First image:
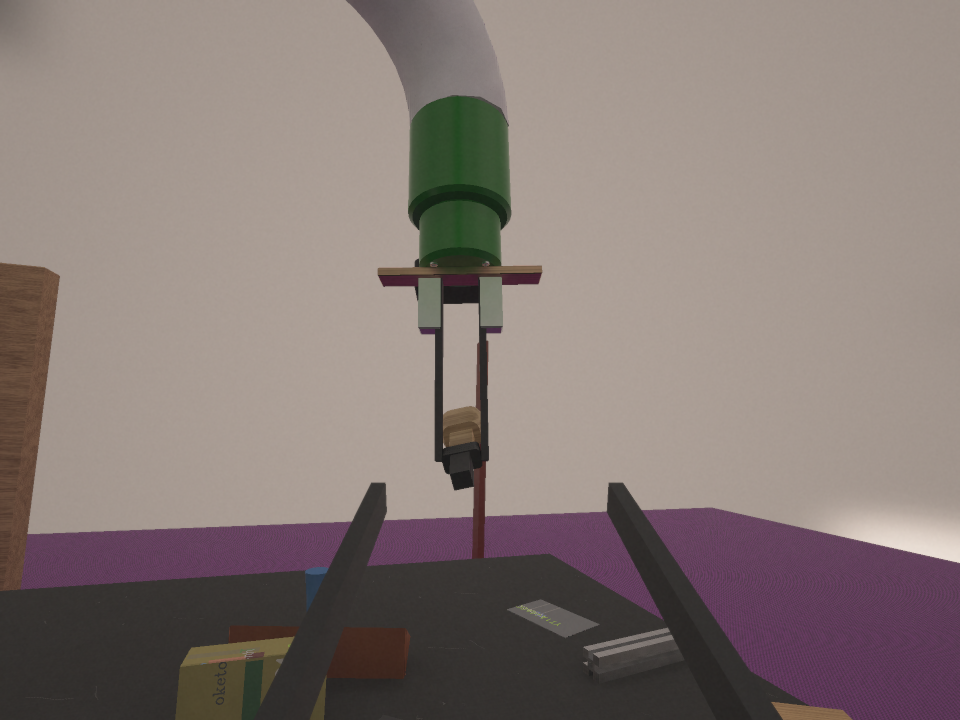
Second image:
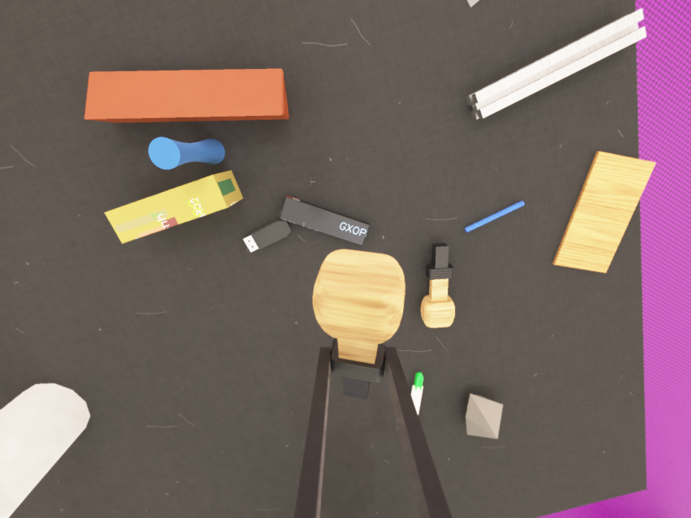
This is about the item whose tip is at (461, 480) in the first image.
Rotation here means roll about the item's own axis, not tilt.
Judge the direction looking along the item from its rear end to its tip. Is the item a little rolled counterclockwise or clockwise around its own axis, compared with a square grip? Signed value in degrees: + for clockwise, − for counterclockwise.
12
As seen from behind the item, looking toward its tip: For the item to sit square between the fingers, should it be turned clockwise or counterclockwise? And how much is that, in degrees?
Counterclockwise, 12°
